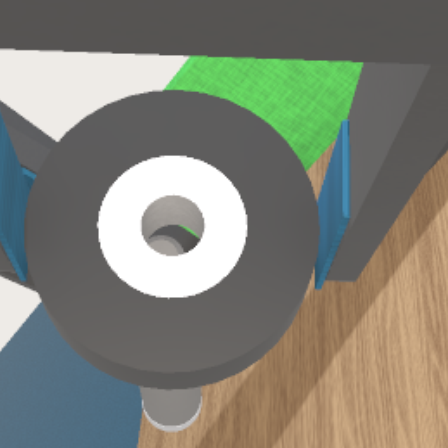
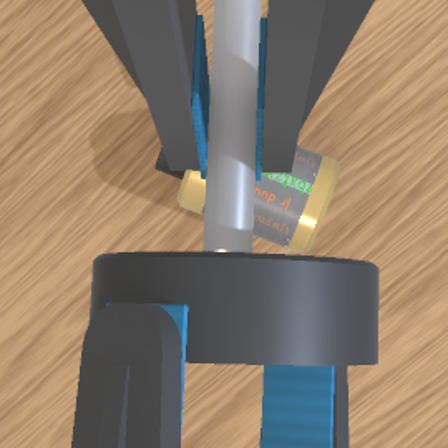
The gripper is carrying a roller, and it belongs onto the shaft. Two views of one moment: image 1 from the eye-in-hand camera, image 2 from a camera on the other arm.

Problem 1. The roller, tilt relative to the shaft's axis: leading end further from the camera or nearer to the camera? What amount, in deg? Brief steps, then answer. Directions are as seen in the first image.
If it were straight, the roller would be seen about 16° from end-on
It's seen about 16° from end-on
Its rear end leans 16 - 16 = 0°
=> 0°
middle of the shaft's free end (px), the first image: [160, 256]
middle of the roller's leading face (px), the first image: [173, 252]
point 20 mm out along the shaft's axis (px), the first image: [157, 218]
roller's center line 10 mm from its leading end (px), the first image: [173, 234]
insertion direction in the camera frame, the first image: [-0.05, 0.35, 0.93]
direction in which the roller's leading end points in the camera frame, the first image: [-0.05, 0.35, 0.93]
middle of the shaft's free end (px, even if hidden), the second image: [227, 258]
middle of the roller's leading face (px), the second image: [237, 260]
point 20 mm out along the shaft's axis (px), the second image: [221, 394]
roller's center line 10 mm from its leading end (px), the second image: [234, 327]
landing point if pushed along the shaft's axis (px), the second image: [237, 259]
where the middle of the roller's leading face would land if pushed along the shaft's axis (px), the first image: [173, 253]
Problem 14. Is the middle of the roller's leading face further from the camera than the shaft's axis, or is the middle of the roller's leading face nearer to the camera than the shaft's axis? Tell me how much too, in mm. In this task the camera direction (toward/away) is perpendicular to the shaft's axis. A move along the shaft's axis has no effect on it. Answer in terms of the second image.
further, 1.4 mm
